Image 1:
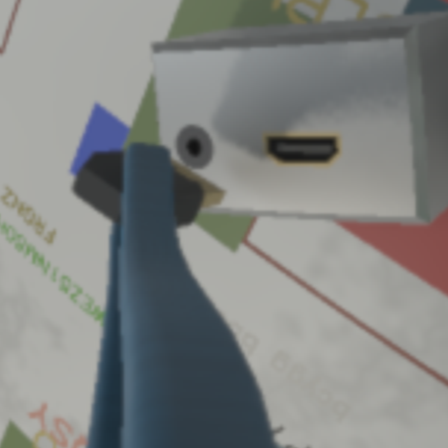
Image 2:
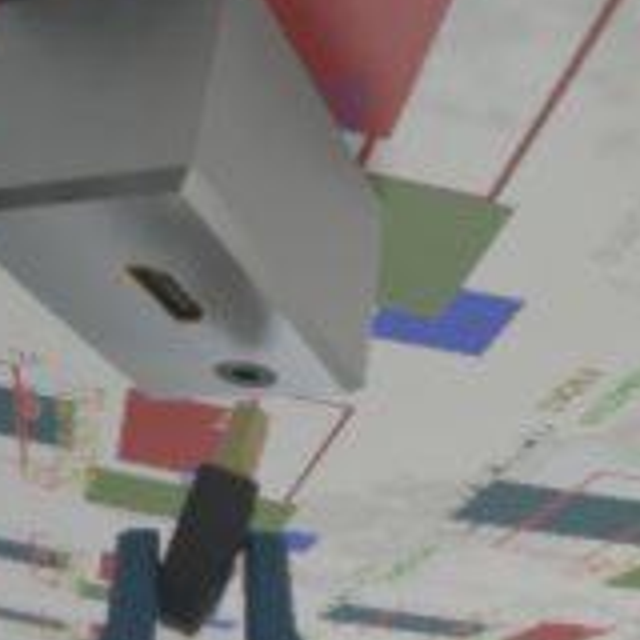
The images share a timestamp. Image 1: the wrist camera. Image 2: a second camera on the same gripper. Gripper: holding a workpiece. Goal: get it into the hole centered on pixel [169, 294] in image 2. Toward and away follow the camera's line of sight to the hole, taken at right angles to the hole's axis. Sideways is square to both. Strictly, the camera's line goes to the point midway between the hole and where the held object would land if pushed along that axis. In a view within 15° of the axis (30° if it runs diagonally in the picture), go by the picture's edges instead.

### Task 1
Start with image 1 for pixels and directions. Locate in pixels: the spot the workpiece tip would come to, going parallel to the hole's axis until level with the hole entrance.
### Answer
(219, 172)
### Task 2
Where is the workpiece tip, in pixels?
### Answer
(192, 183)
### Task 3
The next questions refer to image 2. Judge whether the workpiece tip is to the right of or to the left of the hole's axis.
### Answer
right
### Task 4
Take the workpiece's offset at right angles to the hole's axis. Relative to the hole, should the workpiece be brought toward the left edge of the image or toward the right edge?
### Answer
It should be brought toward the left edge.
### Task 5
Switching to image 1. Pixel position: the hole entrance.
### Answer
(301, 149)
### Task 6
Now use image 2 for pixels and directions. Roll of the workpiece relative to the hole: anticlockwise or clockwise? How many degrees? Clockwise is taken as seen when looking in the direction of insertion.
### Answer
clockwise, 26 degrees
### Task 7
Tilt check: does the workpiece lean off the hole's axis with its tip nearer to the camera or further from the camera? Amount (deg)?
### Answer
nearer, 3 degrees
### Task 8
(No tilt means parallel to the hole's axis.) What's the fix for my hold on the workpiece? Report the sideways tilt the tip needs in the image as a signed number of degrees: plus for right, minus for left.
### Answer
-10°
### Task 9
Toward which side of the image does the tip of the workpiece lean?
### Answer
Right
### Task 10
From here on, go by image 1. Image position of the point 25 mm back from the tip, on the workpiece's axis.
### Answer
(108, 193)
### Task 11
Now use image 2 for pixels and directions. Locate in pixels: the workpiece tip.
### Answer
(252, 422)
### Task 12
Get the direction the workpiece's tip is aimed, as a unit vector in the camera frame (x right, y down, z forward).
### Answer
[0.34, -0.81, 0.47]
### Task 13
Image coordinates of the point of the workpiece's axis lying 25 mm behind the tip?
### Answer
(184, 604)
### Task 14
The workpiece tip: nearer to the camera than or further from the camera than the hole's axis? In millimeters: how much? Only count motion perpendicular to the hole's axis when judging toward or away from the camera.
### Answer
further, 13.6 mm
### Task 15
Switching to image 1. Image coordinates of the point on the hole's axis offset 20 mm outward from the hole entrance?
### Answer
(245, 176)
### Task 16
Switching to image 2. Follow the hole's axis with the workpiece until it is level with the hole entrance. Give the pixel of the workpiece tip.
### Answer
(263, 357)
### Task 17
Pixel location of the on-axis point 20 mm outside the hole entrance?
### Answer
(137, 450)
